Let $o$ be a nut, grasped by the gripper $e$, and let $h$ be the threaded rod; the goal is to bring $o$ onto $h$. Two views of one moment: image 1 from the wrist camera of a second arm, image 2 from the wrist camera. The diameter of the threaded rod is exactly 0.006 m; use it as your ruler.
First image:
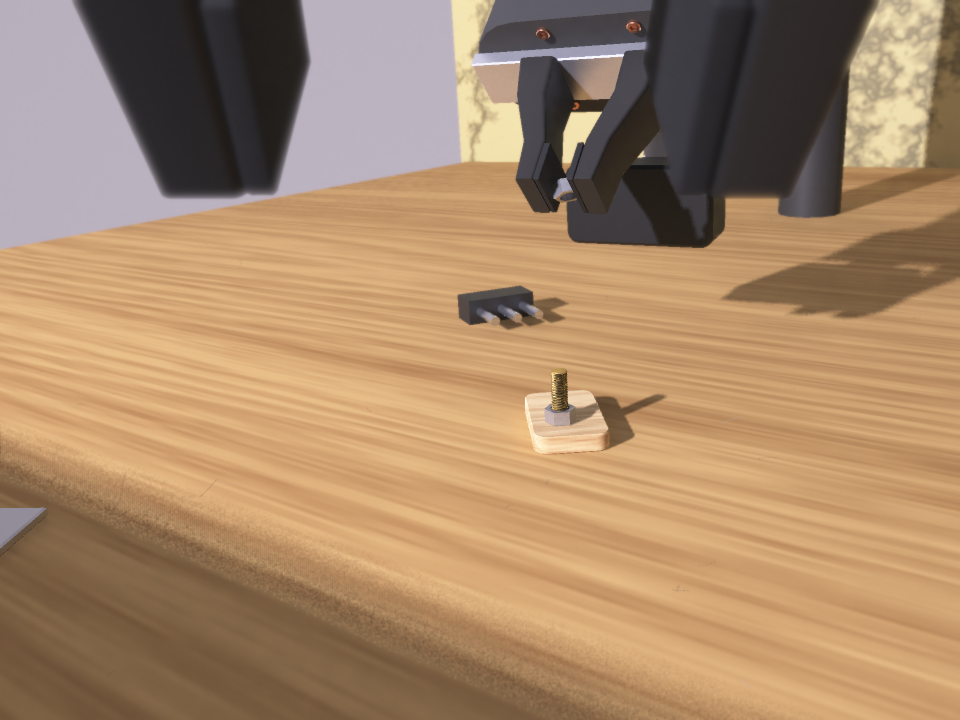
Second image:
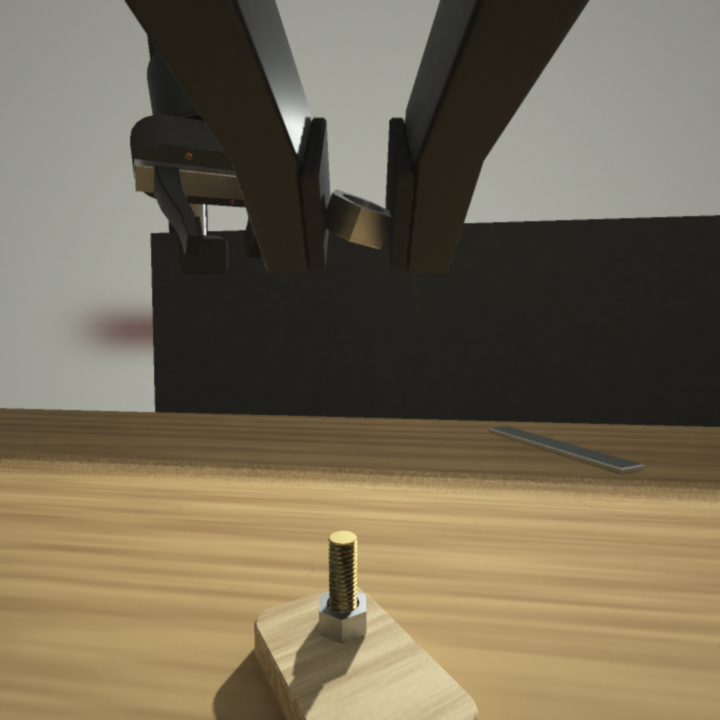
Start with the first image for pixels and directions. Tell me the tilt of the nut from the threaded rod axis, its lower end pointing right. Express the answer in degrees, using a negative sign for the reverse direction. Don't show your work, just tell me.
10
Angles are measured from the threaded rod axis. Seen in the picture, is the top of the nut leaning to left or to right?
left
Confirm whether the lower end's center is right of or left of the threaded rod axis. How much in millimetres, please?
5 mm right
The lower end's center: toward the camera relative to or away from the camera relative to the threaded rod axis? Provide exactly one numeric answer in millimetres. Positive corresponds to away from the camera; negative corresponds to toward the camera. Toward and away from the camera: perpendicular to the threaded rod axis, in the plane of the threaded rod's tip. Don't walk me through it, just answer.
18
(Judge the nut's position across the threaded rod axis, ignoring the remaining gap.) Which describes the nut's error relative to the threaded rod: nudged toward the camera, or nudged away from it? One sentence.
It's nudged away from the camera.
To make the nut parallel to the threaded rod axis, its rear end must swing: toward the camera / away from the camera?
toward
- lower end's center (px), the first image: x=569, y=196
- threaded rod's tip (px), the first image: x=558, y=370
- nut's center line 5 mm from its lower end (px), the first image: x=566, y=183
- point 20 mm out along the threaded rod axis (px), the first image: x=557, y=315
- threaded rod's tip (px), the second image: x=342, y=537
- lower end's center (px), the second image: x=352, y=234
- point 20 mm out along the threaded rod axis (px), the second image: x=342, y=441
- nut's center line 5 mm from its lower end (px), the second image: x=363, y=203
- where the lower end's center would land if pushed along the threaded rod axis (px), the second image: x=352, y=590
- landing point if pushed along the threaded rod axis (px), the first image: x=573, y=354
